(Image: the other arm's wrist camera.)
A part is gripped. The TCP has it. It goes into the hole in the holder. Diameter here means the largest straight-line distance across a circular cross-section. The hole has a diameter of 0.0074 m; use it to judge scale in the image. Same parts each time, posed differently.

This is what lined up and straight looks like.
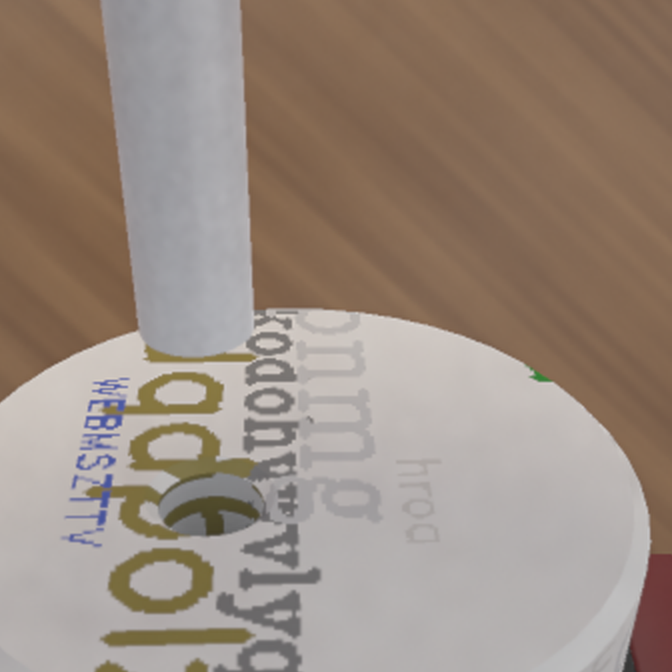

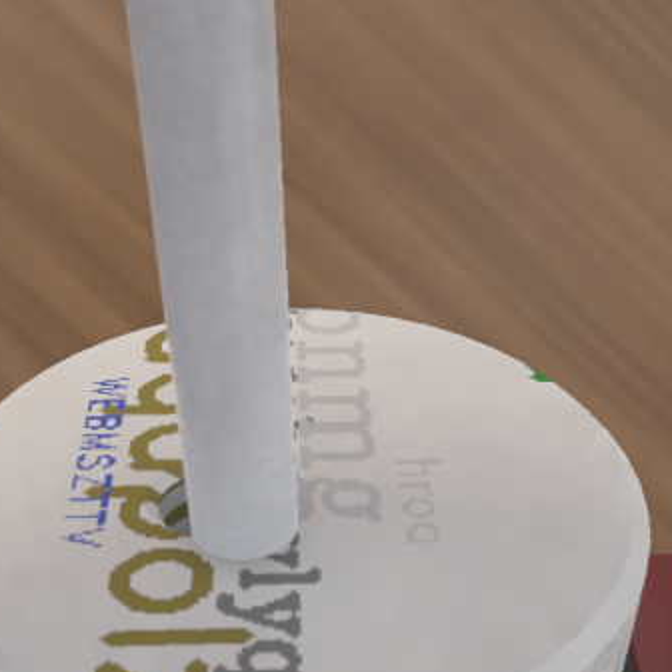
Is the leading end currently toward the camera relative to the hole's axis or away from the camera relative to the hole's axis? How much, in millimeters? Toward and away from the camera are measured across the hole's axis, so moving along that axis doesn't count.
4 mm toward

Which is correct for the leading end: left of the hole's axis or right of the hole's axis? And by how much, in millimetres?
2 mm right
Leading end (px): (244, 525)
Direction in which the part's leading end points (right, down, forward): [0.00, 0.75, 0.67]
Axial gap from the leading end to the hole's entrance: 1 mm

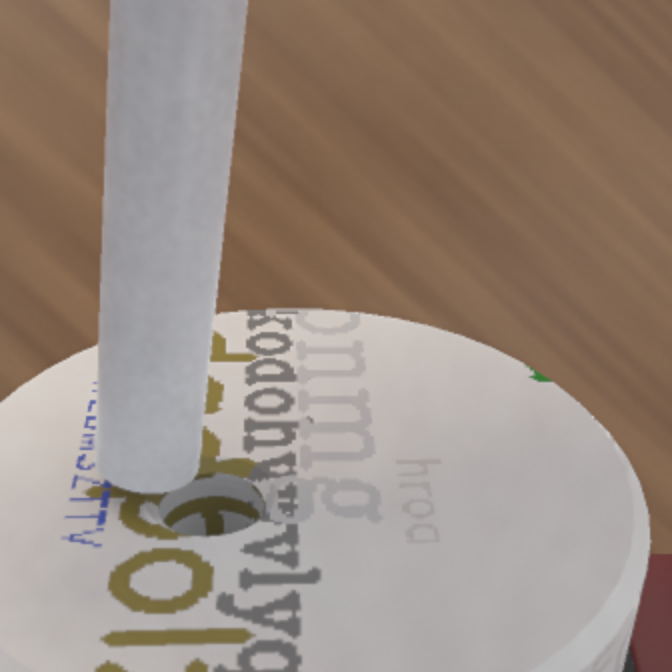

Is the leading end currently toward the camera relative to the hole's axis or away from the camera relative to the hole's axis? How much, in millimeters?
2 mm away

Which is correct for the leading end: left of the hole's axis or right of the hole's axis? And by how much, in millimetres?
4 mm left
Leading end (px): (146, 461)
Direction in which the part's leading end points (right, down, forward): [-0.17, 0.74, 0.65]
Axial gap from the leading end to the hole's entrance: 2 mm
